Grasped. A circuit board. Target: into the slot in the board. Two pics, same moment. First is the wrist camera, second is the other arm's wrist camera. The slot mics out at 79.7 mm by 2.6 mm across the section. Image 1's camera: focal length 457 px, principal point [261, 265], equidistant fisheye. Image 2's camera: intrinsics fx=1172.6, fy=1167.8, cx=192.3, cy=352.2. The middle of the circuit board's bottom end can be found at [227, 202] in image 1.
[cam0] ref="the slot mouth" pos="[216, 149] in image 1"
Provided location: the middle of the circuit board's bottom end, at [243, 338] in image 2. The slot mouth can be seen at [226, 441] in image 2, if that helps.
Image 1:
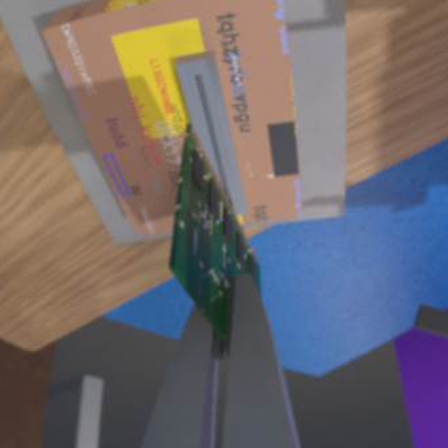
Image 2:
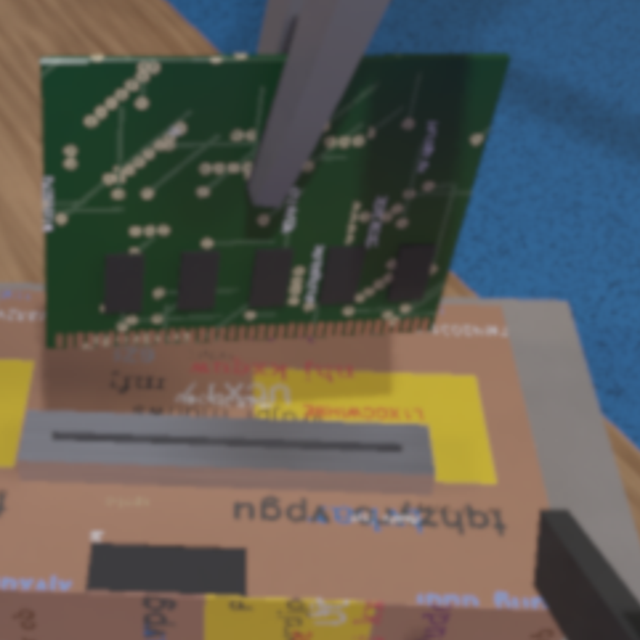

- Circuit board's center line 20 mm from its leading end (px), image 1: [227, 239]
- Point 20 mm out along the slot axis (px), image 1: [215, 178]
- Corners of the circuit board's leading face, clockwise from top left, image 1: [188, 128], [192, 126], [258, 259], [255, 260]
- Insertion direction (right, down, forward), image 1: [-0.06, -0.81, 0.59]
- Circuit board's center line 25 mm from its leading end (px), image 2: [256, 240]
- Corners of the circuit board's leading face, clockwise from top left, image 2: [54, 344], [421, 327], [423, 332], [54, 349]
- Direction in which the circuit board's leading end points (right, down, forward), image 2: [-0.07, 0.72, 0.69]
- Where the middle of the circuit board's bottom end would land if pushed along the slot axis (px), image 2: [236, 460]
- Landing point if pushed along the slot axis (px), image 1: [227, 143]
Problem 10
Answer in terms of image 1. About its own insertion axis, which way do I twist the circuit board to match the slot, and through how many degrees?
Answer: Clockwise, through 10.3 degrees.
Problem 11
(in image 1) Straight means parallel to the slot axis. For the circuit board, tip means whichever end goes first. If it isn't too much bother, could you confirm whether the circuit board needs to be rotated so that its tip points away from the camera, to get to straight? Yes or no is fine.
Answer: No
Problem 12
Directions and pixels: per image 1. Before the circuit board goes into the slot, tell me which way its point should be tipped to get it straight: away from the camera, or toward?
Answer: Toward
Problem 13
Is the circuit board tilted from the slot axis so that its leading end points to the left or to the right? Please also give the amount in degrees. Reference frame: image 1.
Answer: Right, 0.5°
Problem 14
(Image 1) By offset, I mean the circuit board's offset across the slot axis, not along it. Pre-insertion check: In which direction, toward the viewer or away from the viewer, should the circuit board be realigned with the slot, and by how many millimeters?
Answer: Away from the viewer, 3.2 mm
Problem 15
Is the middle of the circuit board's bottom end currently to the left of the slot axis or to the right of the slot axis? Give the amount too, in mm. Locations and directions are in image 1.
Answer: Right, 5.0 mm
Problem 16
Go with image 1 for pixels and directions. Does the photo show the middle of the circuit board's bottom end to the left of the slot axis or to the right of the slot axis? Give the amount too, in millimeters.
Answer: Right, 5.0 mm
